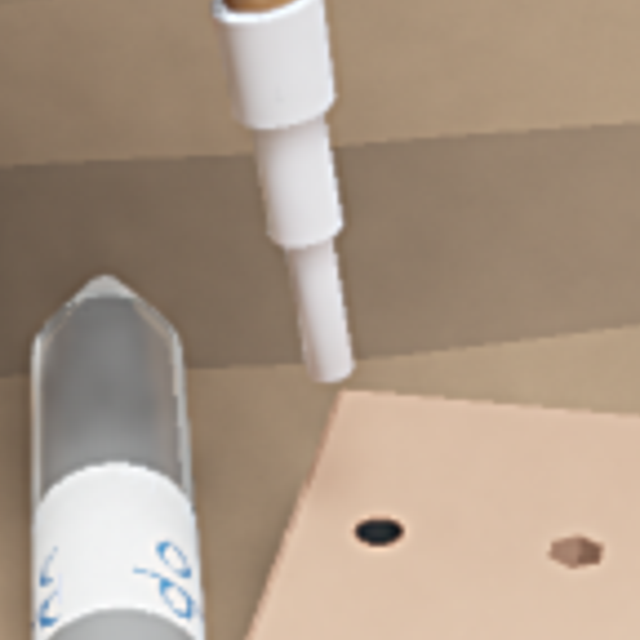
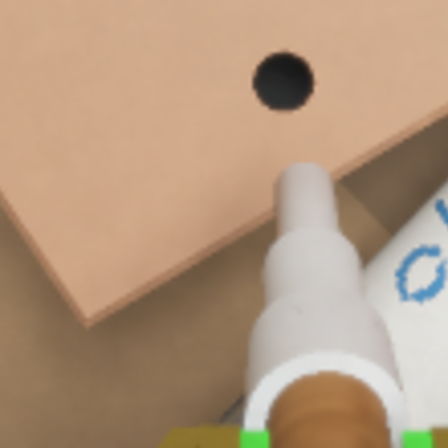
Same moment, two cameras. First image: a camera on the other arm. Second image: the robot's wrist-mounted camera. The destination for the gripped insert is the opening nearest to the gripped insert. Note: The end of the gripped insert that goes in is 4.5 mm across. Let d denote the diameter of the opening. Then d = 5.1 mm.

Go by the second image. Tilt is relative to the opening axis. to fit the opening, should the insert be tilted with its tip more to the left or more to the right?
right
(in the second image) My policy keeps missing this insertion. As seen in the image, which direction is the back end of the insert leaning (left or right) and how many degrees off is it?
Right, 4 degrees
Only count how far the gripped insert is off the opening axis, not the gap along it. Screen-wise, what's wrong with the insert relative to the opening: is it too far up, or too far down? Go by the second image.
It's too far down on the screen.
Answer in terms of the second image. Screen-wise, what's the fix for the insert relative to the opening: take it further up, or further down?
Take it further up on the screen.
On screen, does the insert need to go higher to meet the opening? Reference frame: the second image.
Yes
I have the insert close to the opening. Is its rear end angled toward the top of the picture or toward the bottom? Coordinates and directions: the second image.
Bottom
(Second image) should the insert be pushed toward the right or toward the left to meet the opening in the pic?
toward the left
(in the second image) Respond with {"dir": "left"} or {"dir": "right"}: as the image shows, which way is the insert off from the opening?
{"dir": "right"}
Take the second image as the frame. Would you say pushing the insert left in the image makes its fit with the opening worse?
No
